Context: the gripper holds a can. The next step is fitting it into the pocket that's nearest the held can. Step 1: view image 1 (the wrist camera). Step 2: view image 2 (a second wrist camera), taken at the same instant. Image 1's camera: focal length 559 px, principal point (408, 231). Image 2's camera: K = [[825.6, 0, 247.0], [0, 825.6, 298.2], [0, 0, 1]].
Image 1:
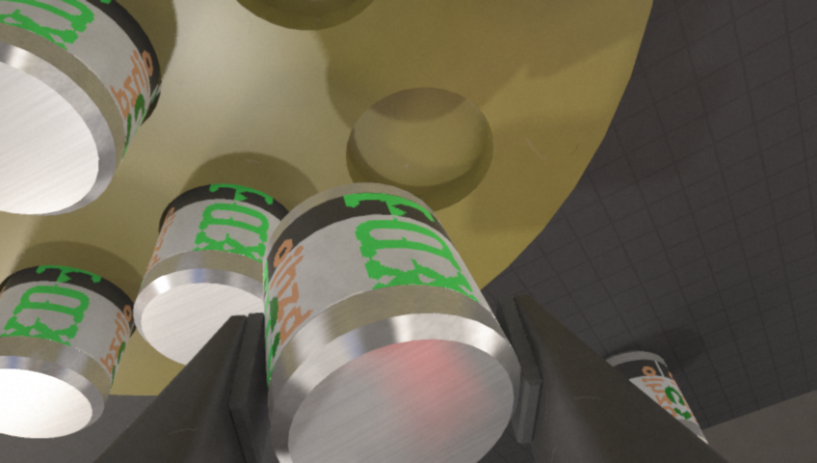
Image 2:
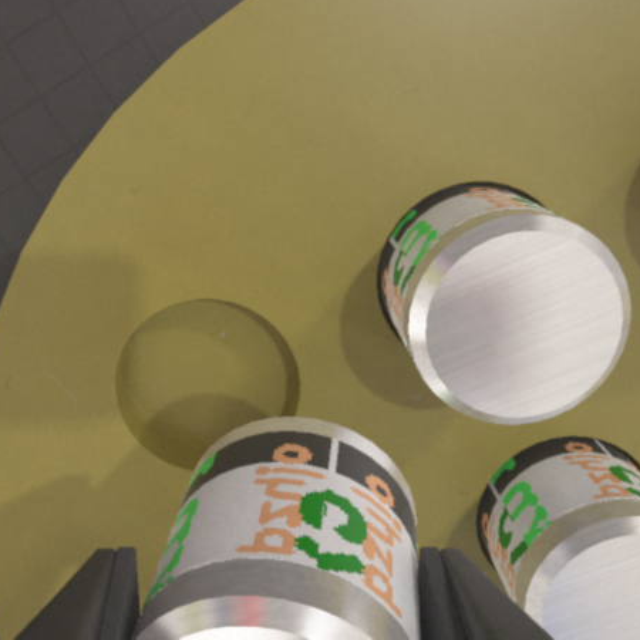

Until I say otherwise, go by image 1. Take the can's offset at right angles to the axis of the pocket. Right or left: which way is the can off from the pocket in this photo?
It's off to the left.
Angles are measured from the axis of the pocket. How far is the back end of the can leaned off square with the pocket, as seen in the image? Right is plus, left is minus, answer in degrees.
9°
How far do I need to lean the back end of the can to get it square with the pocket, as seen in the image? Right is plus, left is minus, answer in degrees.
-9°
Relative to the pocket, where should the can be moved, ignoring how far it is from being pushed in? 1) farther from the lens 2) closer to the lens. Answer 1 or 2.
1
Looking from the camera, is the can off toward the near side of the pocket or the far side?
Near side
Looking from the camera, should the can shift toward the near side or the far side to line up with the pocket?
Far side
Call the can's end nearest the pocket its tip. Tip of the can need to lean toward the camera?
Yes
